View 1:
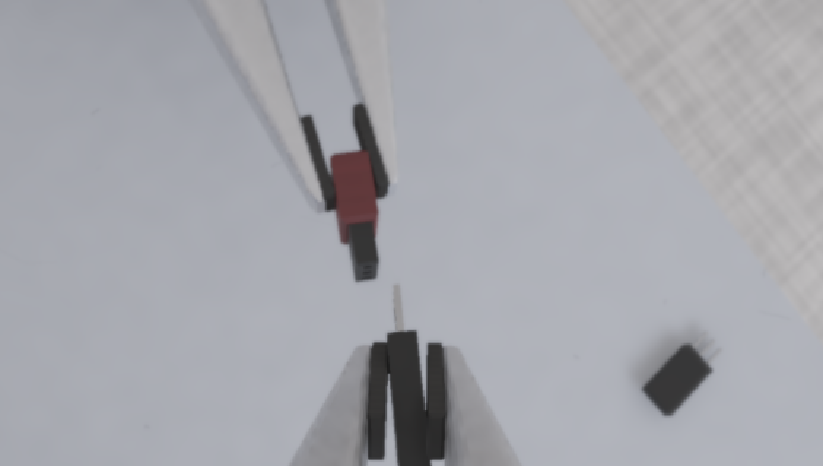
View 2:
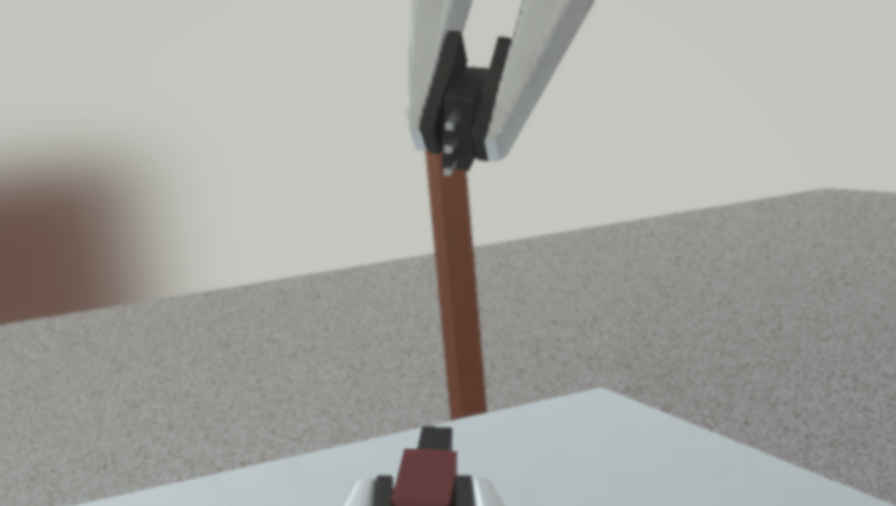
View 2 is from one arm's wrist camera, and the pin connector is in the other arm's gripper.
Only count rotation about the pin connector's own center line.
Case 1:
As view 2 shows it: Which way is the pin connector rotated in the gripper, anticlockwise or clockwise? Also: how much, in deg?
anticlockwise, 0.8°
